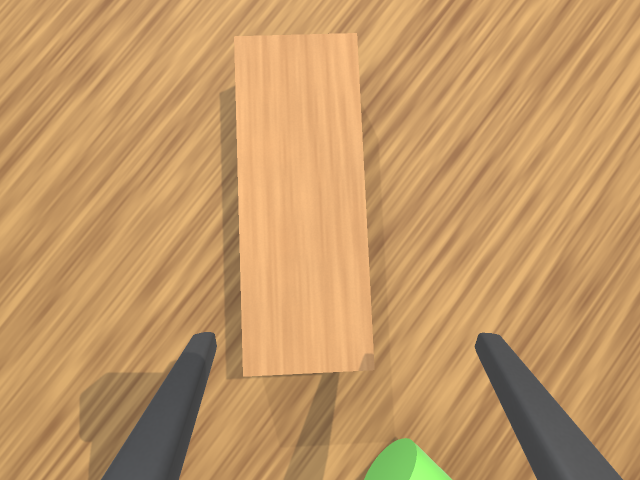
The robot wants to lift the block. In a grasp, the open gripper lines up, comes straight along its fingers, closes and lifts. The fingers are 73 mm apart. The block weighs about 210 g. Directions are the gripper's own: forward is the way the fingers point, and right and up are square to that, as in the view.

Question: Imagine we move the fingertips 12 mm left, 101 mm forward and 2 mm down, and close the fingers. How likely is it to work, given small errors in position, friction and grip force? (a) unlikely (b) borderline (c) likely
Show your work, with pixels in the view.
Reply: Open fingertips: [237, 197] and [378, 198]
Their height above the table: 16 mm
Way in: clear.
The fingers overlap it by 31 mm from their tips.
Width at the pads: 57 mm
Once gripped, the pads press on it head-on.
Weight: about 210 g
Center of mass: [303, 205]
The pads can hold that.
Answer: c
